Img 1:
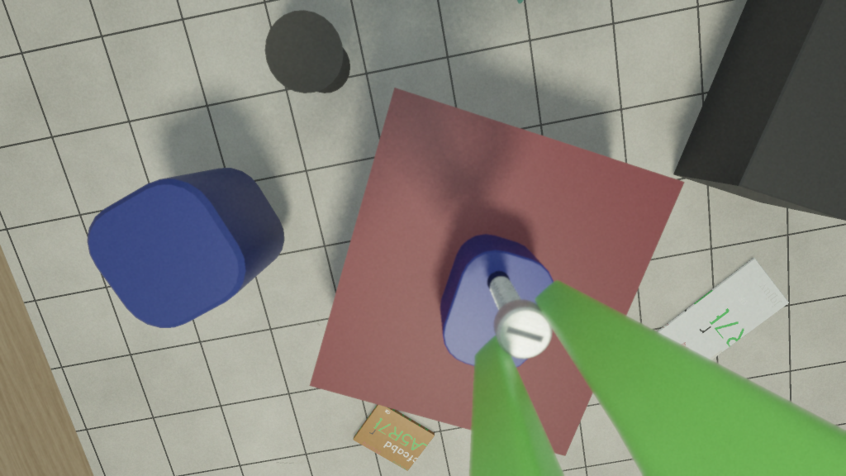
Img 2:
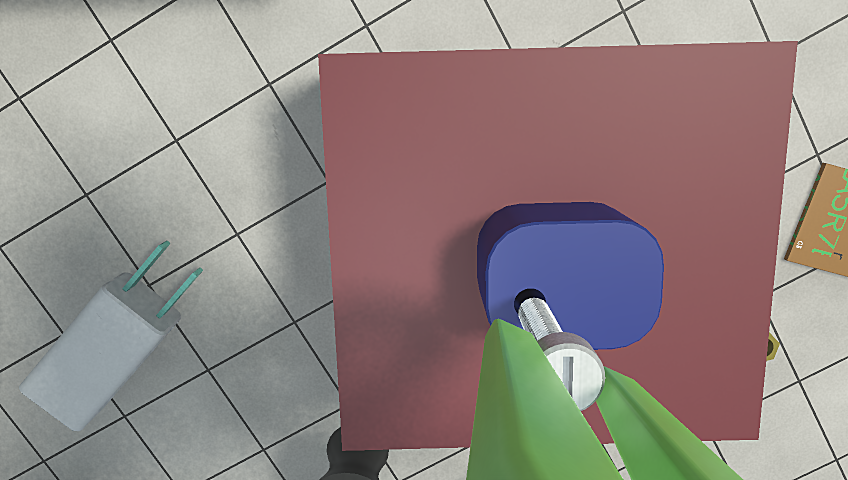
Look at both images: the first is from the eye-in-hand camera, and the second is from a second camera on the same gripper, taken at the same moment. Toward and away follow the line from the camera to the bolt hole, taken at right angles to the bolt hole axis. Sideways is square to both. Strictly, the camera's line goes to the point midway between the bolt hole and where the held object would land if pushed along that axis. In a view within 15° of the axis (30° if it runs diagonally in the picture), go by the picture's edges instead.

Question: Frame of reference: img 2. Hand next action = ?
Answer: It's lined up and straight, so guide it straight in.
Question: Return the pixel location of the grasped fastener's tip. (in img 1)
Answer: (500, 286)
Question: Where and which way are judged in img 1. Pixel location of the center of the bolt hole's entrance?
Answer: (498, 281)
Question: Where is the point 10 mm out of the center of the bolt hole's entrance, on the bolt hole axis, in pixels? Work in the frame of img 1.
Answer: (504, 294)
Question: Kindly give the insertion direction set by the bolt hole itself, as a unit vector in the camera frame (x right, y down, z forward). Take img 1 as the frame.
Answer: [0.00, -0.22, 0.97]
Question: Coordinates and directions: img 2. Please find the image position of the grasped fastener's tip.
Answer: (533, 311)
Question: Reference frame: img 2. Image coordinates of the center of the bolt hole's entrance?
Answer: (530, 303)
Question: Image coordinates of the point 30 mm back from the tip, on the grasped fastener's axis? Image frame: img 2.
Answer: (566, 379)
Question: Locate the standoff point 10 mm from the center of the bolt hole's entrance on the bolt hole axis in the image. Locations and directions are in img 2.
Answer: (538, 321)
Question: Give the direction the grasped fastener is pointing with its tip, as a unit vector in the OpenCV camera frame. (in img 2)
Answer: [0.00, -0.23, 0.97]
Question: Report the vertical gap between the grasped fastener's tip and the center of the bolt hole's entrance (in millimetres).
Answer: 4 mm
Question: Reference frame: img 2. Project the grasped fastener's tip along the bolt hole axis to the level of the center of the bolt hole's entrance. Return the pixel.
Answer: (529, 304)
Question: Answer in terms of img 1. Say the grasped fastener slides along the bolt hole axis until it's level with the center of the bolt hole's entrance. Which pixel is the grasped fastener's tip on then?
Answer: (498, 281)
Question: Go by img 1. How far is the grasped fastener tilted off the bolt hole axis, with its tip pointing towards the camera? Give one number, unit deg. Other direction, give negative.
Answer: 0
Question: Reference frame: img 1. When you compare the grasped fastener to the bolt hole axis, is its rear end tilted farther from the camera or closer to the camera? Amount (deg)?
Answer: 0 deg
